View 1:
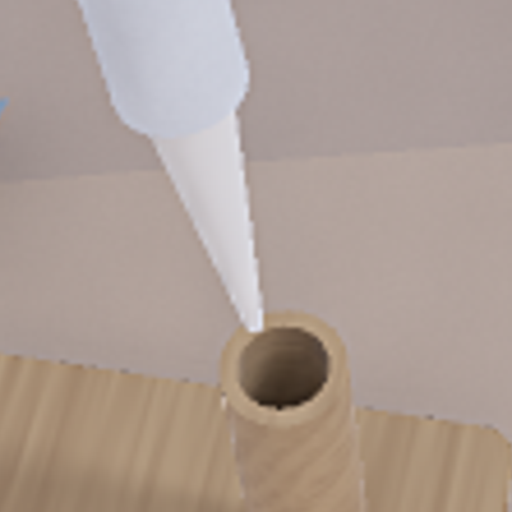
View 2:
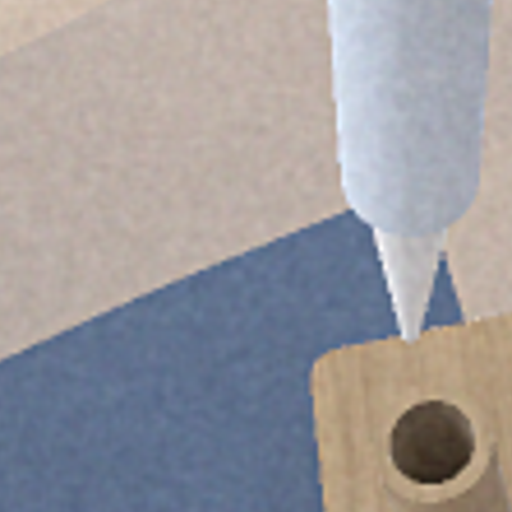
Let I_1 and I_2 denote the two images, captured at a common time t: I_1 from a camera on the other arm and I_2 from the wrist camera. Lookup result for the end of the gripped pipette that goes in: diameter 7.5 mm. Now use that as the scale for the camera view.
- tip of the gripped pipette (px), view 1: [254, 325]
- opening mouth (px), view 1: [283, 367]
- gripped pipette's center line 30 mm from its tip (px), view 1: [182, 91]
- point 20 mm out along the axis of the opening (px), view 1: [264, 256]
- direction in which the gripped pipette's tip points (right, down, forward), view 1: [0.09, 0.68, 0.73]
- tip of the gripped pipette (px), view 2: [410, 334]
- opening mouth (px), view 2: [432, 441]
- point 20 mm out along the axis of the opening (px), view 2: [400, 339]
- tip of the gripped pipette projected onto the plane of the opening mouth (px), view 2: [432, 406]
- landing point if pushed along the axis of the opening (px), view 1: [268, 401]

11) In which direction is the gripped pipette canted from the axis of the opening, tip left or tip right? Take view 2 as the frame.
left

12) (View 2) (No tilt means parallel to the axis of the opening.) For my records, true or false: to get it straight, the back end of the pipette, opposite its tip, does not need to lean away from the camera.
False

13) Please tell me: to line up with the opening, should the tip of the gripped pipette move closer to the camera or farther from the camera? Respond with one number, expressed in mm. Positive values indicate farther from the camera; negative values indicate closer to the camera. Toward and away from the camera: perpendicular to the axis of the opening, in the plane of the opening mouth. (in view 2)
-3.4

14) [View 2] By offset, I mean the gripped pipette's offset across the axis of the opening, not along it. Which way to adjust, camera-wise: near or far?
Near.

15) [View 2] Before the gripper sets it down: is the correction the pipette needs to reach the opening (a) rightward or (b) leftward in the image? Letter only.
b

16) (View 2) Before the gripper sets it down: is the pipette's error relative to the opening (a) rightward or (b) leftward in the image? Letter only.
a

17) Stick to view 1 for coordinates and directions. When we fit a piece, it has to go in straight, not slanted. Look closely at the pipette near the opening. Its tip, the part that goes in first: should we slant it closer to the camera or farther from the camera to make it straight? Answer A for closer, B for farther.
B

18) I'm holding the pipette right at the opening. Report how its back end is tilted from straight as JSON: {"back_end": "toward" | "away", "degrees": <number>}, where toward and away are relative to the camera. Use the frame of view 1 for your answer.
{"back_end": "away", "degrees": 9}
